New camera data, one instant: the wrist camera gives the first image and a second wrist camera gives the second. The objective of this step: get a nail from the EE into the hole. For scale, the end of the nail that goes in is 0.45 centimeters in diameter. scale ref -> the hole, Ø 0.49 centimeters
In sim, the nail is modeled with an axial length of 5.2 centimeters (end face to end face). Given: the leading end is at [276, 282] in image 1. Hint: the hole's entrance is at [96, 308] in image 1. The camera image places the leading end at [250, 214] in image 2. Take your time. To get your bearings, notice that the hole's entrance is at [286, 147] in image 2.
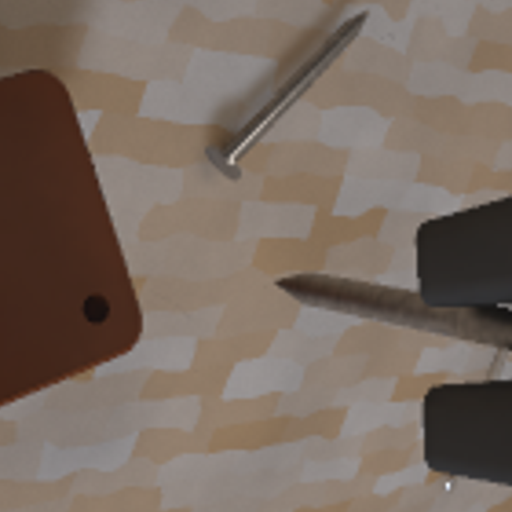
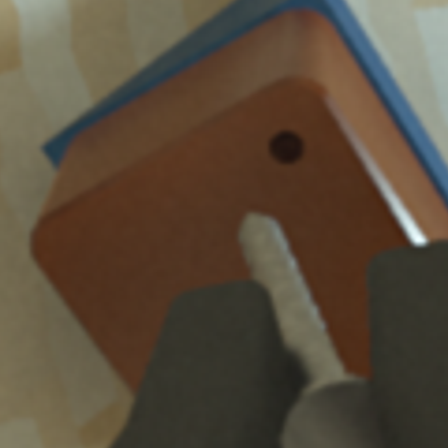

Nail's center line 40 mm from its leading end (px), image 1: [500, 327]
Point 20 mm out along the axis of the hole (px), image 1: [166, 301]
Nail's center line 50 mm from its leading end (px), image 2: [337, 424]
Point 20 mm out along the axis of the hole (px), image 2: [281, 205]
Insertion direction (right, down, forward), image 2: [0.00, -0.40, 0.92]
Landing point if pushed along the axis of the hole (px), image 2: [264, 103]
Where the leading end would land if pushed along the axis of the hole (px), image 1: [131, 299]
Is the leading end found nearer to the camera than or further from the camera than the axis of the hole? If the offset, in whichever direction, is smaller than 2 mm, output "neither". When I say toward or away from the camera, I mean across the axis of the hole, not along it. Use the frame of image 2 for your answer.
Nearer
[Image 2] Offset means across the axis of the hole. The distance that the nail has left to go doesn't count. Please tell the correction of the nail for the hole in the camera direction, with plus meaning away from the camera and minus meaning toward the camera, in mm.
+6 mm
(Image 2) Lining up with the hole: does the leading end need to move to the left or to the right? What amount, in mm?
Right, 3 mm
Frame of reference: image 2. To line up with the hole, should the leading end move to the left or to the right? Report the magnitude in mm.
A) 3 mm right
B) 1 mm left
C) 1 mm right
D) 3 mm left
A
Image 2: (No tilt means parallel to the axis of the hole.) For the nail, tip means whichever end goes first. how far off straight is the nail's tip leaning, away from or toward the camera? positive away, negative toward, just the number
+4°
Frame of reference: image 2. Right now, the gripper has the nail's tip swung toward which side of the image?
Left
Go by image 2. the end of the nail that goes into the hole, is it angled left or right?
left
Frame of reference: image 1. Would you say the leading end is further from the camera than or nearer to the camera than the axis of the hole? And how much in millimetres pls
Further, 7 mm
